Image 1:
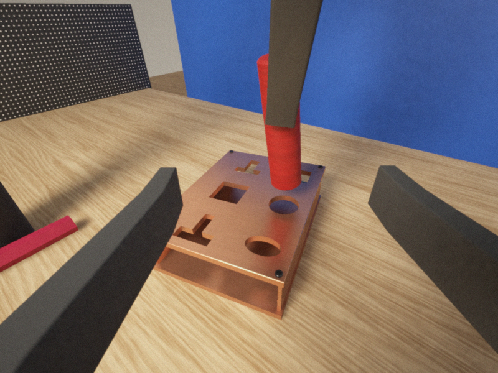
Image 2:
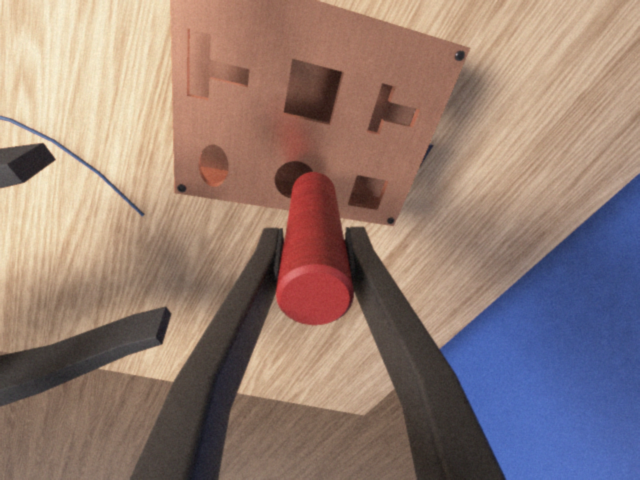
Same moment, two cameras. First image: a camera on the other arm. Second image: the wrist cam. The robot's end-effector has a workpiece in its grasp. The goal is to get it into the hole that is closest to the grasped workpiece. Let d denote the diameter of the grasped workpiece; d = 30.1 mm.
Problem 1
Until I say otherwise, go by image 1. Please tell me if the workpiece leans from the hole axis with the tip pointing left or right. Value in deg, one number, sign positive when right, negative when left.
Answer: 6
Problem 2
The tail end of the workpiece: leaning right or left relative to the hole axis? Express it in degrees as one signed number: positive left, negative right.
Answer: 6
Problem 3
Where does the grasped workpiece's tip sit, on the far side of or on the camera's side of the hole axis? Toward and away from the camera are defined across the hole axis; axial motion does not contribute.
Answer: far side
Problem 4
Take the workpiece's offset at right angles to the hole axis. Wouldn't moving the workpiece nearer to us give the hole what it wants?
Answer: Yes
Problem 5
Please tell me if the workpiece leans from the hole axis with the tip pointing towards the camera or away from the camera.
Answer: away
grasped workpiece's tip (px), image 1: (286, 182)
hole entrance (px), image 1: (283, 204)
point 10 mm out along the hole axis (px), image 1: (284, 196)
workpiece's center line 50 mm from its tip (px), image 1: (283, 137)
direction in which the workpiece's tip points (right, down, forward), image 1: [0.14, 0.77, 0.62]
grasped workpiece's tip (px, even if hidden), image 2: (313, 191)
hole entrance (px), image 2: (294, 180)
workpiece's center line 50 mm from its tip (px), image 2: (314, 223)
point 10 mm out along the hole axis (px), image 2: (295, 186)
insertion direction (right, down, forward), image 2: [-0.11, -0.57, 0.81]
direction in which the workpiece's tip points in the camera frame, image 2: [-0.02, -0.49, 0.87]
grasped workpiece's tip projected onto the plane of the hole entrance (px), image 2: (311, 180)
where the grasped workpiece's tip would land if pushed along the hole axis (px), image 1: (285, 197)
